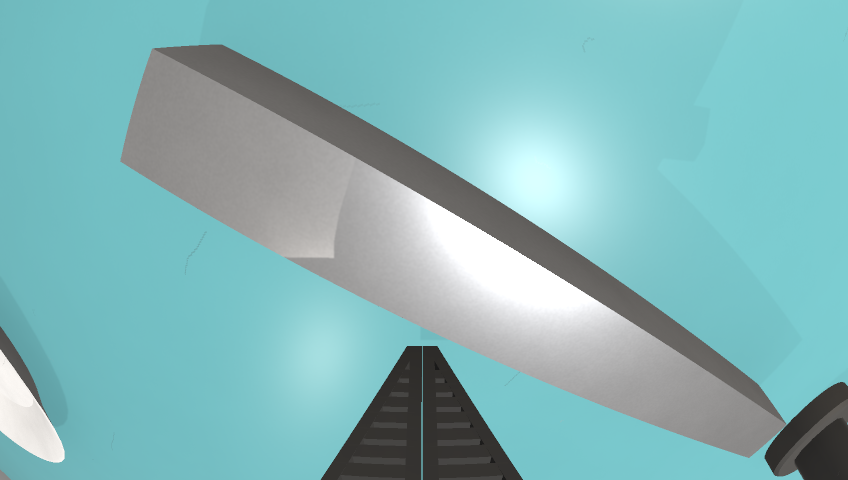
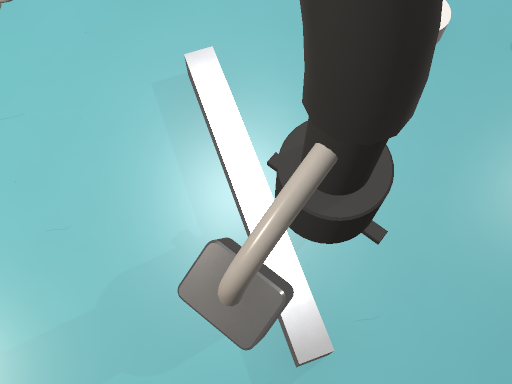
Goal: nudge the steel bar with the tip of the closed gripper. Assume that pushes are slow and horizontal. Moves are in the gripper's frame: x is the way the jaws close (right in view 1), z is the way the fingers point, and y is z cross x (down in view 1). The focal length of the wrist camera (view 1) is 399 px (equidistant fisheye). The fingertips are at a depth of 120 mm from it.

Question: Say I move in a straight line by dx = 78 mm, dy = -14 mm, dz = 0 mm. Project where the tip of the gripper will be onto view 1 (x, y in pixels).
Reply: (658, 320)

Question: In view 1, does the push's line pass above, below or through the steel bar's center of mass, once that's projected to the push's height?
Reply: Through it

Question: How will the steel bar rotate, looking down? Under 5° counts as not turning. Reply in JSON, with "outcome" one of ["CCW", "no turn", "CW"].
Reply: {"outcome": "no turn"}
